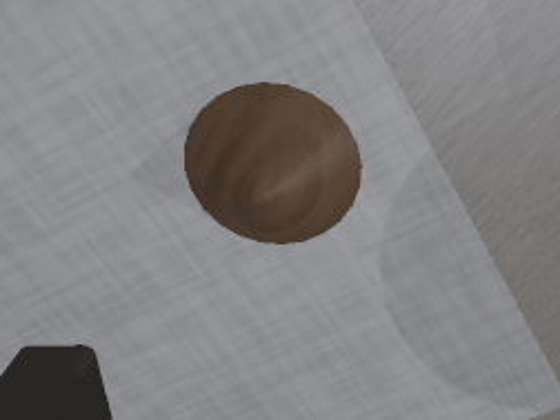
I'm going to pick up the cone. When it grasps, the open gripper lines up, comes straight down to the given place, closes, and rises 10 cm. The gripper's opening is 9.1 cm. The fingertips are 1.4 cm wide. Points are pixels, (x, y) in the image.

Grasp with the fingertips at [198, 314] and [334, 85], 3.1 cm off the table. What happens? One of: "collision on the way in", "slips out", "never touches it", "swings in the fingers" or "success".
never touches it
